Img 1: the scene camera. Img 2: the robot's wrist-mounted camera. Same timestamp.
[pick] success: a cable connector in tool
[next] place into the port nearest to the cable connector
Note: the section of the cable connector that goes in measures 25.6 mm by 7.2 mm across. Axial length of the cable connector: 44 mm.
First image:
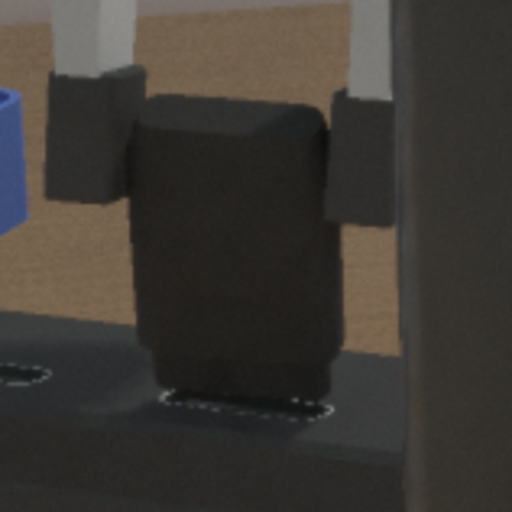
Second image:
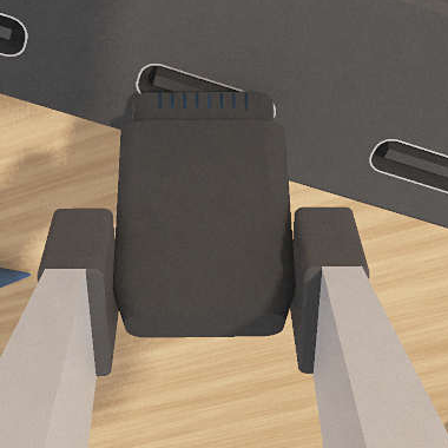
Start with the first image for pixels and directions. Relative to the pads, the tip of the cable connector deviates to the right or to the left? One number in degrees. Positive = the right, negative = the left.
0

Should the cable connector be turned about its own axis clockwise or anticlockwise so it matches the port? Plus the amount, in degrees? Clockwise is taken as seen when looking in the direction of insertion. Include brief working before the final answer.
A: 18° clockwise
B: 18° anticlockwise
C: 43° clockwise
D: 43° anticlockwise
Across its tip, its midline runs from (155, 374) to (331, 389)
Matched to the port, that would run from (165, 359) to (322, 405)
So it's rolled about 18° anticlockwise
=> A

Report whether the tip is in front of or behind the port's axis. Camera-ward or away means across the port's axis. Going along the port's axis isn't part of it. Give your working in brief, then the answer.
The first image: tip at (243, 382), port at (246, 404)
The second image: tip at (203, 103), port at (206, 98)
Let g be the gap along the axis, d the offset away from the first image's camera, and s the offset to the right in the first image
s ≈ -0.3 mm
In the first image it looks 3.1 mm out along the axis: 0.96 g + 0.29 d = 3.1
In the second image it looks 1.0 mm out along the axis: 0.54 g - 0.8 d - 0.26 s = 1.0
Solving: g = 3.0 mm, d = 0.9 mm
=> behind

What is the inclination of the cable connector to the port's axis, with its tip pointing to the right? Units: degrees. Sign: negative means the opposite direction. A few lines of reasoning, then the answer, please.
Tip at (243, 382)
30 mm back along its center line: (234, 205)
If it were straight, that would be at (234, 177)
The difference has a component of 1.0 px to the left
At about 7.19 px/mm, that's 1.0 / 7.19 = 0.1 mm
Its rear end leans asin(0.1 / 30) = 0° that way
=> 0

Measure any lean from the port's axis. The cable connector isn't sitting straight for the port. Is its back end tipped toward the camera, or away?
Toward

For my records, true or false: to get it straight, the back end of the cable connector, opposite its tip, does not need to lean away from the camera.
False
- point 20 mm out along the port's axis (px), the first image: (240, 268)
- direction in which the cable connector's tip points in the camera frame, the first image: [0.00, 0.78, 0.62]
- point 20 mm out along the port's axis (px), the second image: (199, 163)
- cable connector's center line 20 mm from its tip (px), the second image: (203, 195)
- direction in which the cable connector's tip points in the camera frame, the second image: [-0.02, -0.87, 0.50]
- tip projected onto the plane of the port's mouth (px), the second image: (204, 95)
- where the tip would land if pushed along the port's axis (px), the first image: (244, 402)
